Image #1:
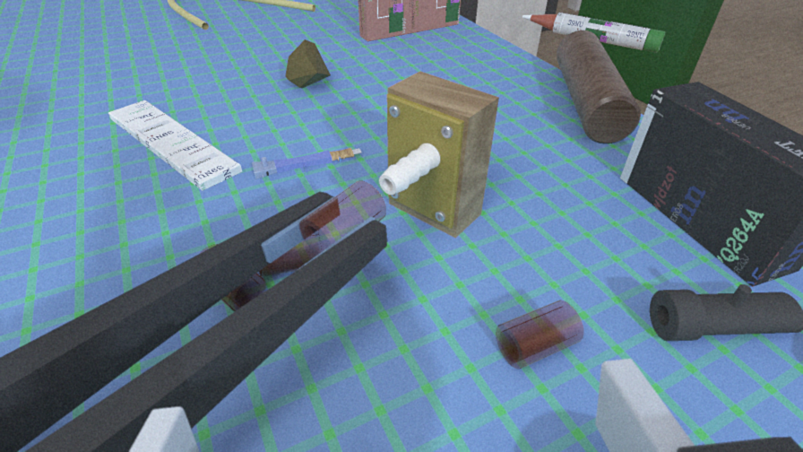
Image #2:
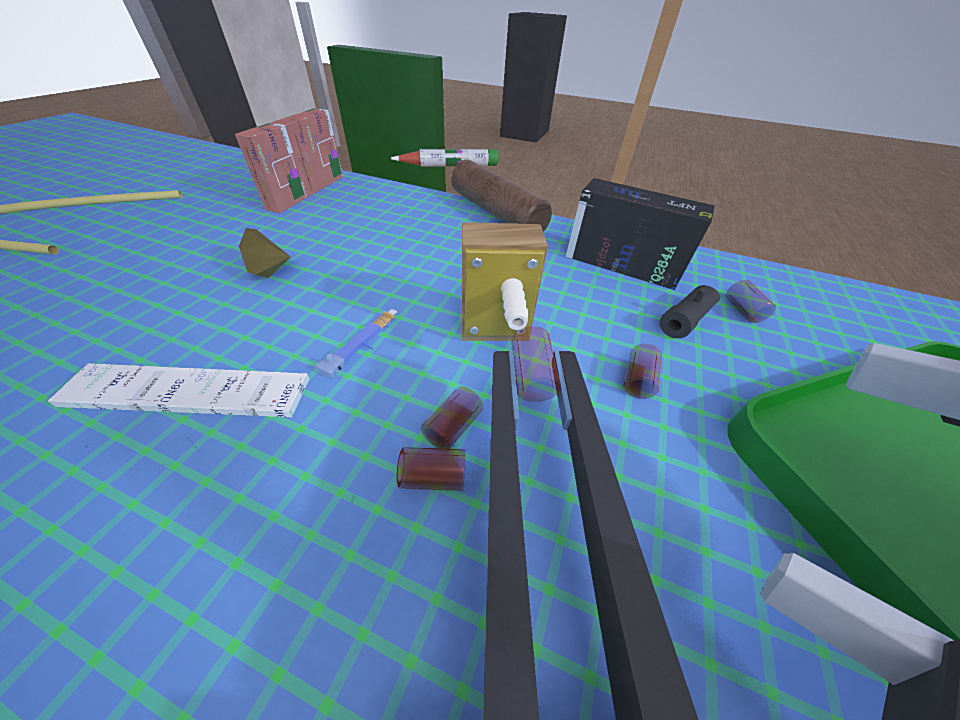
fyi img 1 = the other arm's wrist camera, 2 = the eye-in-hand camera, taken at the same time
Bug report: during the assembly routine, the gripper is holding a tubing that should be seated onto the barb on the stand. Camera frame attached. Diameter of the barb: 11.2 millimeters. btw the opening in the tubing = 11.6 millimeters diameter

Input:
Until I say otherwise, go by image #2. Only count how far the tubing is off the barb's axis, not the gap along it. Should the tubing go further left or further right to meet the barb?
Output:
left
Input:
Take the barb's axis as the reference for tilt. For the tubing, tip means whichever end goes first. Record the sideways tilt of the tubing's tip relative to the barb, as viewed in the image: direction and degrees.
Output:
Right, 2°
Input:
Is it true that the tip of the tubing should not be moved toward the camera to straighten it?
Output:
Yes
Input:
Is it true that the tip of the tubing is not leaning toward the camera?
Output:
No
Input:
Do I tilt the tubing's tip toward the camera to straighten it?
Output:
No.
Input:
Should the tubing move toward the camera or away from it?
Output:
away
